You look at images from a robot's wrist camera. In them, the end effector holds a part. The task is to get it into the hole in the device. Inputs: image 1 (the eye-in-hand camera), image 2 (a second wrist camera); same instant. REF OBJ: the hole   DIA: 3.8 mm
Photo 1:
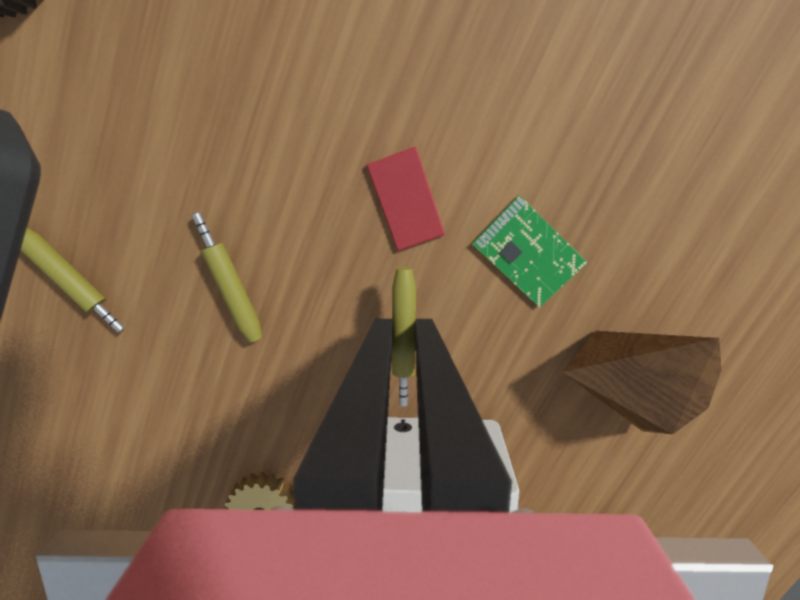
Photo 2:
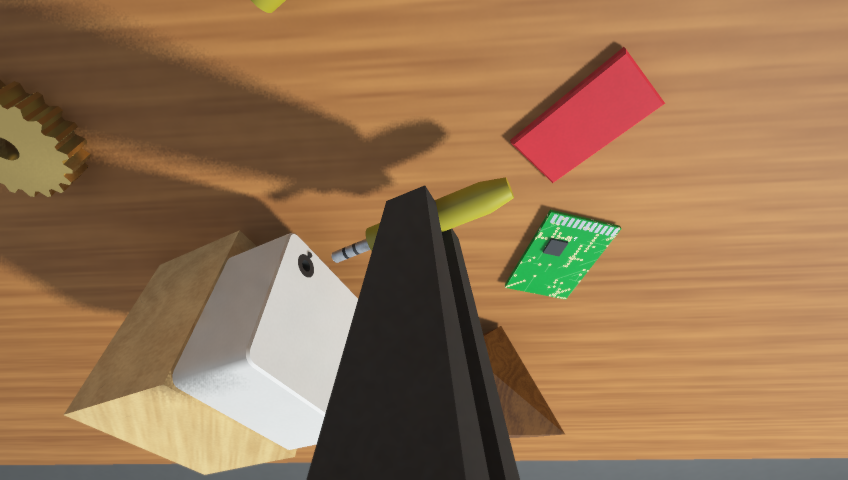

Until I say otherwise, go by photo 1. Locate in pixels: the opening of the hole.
(402, 427)
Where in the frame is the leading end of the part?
(403, 405)
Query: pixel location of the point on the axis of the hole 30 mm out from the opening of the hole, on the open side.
(403, 359)
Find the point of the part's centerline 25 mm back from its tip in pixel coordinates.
(403, 346)
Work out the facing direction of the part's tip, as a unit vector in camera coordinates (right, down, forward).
[0.00, 0.96, 0.26]
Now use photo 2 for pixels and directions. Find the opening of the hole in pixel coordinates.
(306, 265)
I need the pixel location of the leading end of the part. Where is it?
(333, 257)
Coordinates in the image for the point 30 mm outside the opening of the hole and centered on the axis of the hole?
(390, 234)
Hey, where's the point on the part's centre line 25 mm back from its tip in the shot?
(407, 228)
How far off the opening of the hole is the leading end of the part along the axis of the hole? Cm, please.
1.1 cm
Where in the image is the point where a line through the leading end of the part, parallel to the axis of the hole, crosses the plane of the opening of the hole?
(305, 268)
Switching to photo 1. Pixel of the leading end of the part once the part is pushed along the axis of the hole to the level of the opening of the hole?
(403, 428)
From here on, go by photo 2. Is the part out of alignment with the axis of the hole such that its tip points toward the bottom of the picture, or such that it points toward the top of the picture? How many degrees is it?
1.2° down
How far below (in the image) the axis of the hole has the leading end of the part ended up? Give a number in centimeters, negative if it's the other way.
+0.1
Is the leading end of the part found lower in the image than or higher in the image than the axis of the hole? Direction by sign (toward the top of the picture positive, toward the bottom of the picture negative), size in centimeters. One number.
-0.1
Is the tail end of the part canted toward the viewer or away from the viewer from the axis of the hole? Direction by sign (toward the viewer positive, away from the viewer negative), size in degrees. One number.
-1.3
